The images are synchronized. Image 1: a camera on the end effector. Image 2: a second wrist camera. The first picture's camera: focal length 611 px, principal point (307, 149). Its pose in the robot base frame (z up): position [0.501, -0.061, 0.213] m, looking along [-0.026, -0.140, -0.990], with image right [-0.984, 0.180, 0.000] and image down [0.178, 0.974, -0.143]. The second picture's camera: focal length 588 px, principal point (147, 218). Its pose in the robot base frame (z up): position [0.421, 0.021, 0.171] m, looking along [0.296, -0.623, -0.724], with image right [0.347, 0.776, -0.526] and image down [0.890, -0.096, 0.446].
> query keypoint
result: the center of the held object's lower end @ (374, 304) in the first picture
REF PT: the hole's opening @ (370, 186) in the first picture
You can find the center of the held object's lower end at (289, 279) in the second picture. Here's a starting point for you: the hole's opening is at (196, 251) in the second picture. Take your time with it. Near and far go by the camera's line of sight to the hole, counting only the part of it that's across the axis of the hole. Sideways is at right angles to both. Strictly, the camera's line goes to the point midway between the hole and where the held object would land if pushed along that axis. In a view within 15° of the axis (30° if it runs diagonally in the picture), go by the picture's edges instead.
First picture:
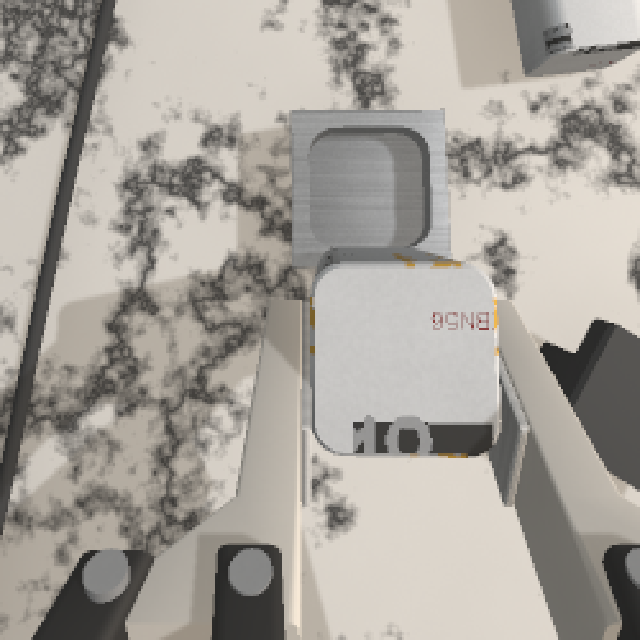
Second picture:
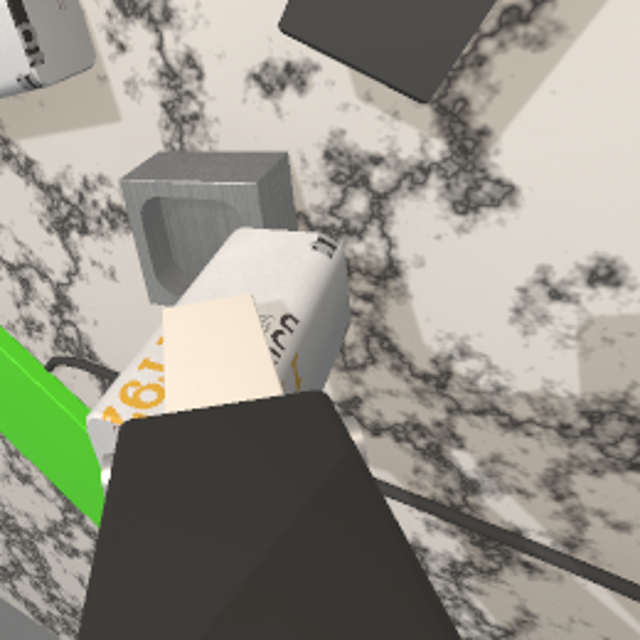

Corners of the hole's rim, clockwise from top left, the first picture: (308, 127), (428, 126), (433, 247), (309, 248)
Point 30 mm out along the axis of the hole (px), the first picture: (383, 175)
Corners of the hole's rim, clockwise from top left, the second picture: (135, 195), (241, 200), (258, 308), (159, 292)
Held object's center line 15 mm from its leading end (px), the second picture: (267, 316)
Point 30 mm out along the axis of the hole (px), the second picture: (137, 312)
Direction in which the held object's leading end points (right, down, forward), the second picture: [0.50, -0.48, 0.72]
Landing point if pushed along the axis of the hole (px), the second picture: (300, 263)
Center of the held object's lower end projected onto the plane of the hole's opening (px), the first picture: (371, 300)

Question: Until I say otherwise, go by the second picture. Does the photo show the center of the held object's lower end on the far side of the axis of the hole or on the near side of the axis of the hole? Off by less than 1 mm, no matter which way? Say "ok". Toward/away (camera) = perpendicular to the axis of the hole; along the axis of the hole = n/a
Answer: Near side

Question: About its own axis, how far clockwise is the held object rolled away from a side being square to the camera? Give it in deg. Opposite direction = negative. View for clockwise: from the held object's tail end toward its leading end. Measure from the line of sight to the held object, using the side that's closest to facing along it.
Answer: -30

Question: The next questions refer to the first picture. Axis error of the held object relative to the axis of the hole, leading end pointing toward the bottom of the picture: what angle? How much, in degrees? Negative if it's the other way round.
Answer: -1

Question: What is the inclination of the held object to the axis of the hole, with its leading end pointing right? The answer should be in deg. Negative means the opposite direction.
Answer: 2
